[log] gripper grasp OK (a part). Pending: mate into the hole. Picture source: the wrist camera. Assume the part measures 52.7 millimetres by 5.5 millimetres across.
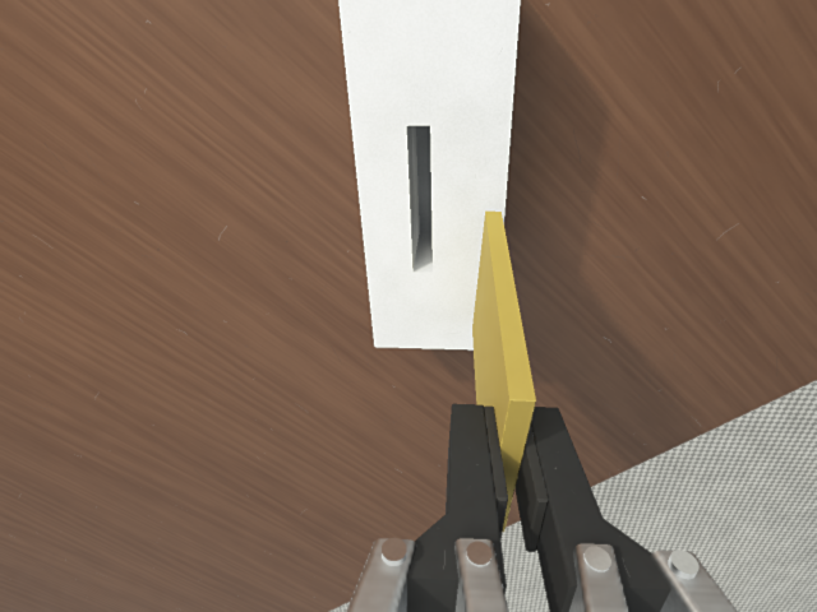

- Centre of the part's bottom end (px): (485, 274)
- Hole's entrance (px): (420, 205)
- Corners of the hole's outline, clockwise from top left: (406, 125), (430, 125), (432, 272), (412, 272)
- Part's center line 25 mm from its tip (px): (489, 316)
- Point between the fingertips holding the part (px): (501, 431)
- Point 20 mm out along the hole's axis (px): (416, 231)
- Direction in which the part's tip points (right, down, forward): [0.06, -0.61, 0.79]
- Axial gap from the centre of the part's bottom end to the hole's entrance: 2.2 mm
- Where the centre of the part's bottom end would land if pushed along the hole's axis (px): (485, 271)
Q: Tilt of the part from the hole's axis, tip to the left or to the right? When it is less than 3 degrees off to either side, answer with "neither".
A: neither
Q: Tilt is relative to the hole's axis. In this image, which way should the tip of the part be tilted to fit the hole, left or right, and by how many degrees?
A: Right, 2 degrees
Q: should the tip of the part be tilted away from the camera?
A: yes
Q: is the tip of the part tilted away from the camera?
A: no
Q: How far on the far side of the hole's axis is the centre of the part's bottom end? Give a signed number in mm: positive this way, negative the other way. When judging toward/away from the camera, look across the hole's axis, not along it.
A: +26.2
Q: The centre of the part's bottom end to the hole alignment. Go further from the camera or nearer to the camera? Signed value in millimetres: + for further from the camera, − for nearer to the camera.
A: -26.2
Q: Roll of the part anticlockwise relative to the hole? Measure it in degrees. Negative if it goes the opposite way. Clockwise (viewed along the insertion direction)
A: -3
